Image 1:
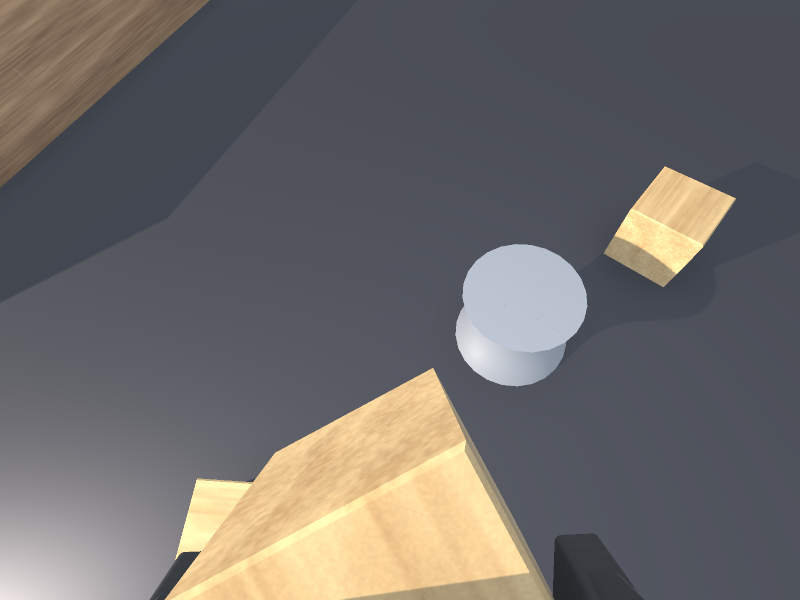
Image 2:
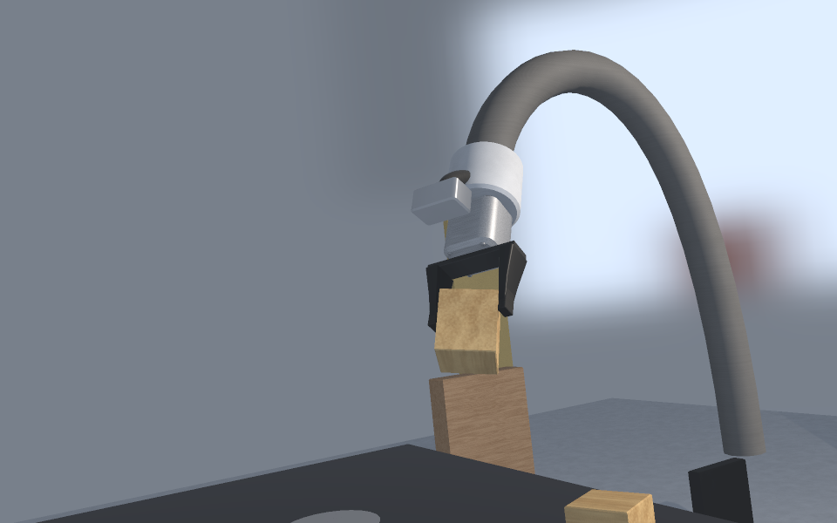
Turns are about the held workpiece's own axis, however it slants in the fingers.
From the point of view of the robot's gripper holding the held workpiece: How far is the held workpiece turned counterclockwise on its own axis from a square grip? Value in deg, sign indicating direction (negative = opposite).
27

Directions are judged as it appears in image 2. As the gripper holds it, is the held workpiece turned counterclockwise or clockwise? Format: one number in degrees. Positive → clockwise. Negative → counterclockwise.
27

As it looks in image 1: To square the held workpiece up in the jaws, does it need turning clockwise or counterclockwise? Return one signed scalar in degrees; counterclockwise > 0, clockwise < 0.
-27

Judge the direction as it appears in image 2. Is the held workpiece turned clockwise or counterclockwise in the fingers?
Clockwise
